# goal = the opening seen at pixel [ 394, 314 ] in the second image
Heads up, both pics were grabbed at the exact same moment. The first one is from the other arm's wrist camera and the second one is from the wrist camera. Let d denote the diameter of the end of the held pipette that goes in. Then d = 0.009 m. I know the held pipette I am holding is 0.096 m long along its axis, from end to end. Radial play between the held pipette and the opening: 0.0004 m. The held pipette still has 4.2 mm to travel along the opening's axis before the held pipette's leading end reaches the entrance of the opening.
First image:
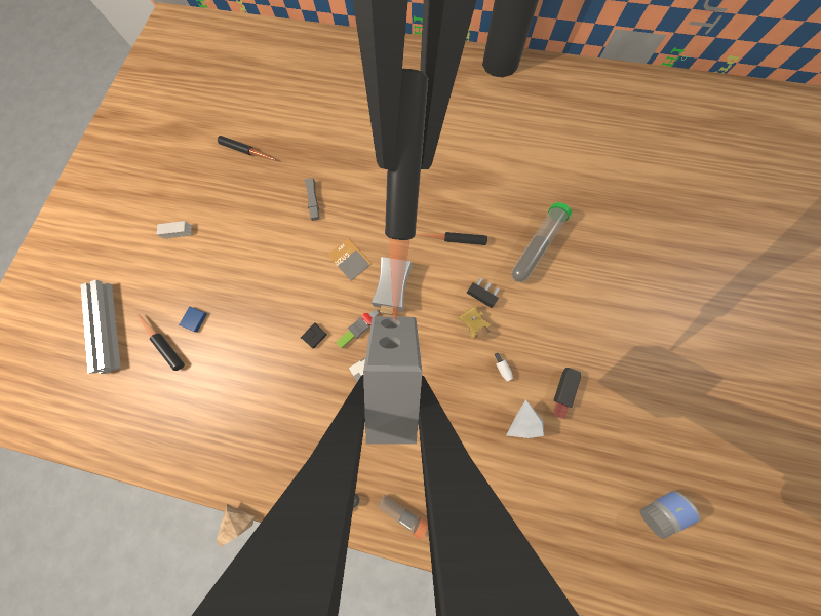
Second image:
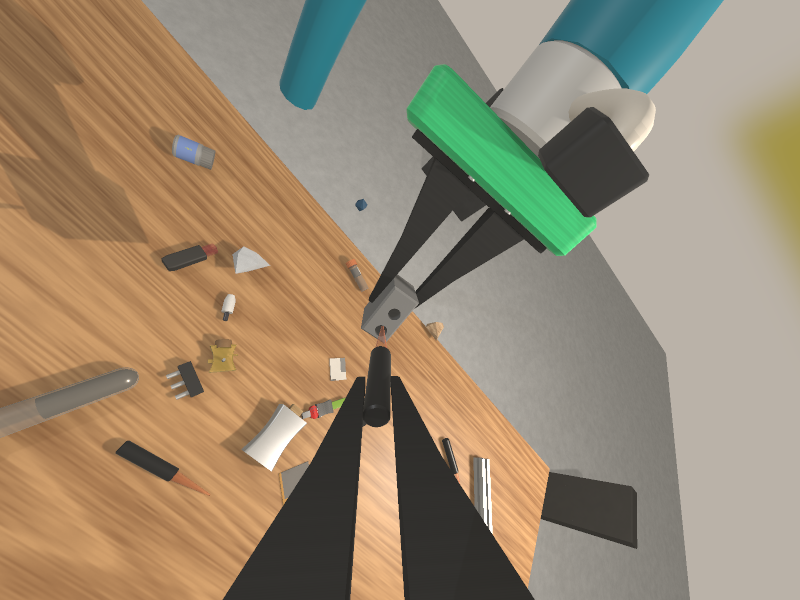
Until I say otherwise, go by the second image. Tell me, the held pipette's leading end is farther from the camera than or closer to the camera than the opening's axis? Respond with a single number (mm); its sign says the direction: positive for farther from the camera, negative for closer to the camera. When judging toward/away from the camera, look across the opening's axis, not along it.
+8

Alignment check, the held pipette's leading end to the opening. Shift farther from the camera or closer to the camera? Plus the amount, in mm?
8 mm closer

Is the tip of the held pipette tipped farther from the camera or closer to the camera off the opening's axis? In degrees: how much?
1° farther

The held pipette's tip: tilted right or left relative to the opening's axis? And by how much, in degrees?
1° right

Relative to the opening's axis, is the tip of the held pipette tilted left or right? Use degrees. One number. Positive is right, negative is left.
+1

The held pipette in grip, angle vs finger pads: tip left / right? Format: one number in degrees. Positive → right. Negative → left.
+2
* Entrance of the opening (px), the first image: (389, 342)
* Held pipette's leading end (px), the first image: (395, 321)
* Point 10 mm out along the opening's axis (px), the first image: (390, 323)
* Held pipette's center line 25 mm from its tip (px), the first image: (397, 272)
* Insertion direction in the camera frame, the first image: [-0.05, 0.89, 0.45]
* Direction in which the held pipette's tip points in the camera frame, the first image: [-0.08, 0.89, 0.45]
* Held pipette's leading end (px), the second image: (382, 326)
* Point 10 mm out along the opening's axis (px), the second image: (394, 319)
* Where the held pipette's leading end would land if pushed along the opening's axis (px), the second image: (382, 324)
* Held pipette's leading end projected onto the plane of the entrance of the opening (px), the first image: (394, 328)

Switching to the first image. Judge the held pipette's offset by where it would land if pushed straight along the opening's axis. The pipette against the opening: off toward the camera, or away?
away
